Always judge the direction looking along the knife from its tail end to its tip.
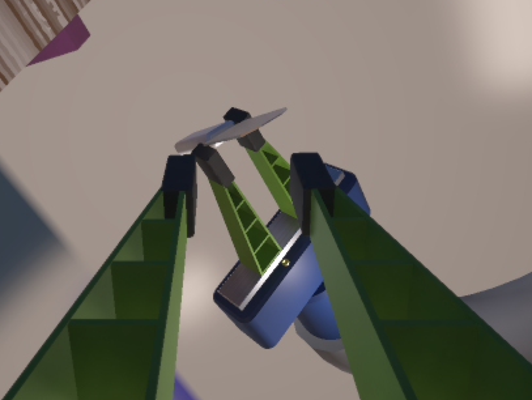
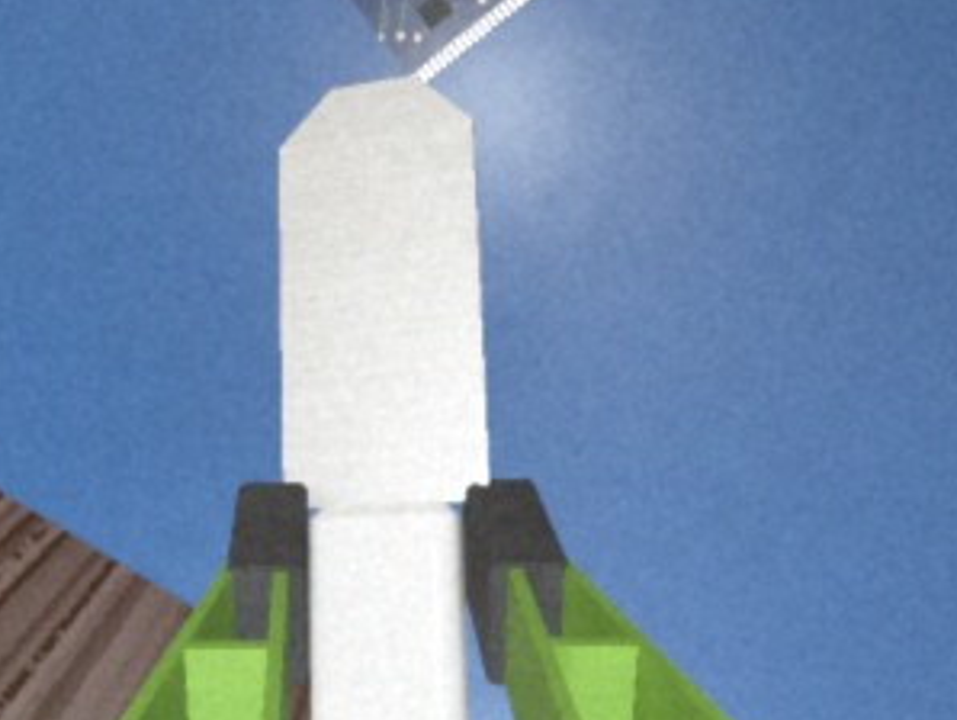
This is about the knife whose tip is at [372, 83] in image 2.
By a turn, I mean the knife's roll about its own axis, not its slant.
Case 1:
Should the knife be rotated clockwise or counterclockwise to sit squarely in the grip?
Clockwise
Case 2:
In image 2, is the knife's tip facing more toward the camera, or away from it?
Away
